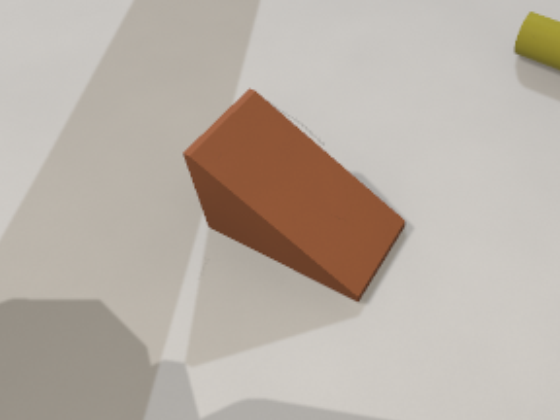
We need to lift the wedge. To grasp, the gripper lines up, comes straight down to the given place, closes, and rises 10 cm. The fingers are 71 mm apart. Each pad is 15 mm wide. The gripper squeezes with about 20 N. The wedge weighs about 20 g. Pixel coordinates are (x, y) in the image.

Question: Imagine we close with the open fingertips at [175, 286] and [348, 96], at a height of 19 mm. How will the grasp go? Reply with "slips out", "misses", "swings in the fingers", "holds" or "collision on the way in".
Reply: holds
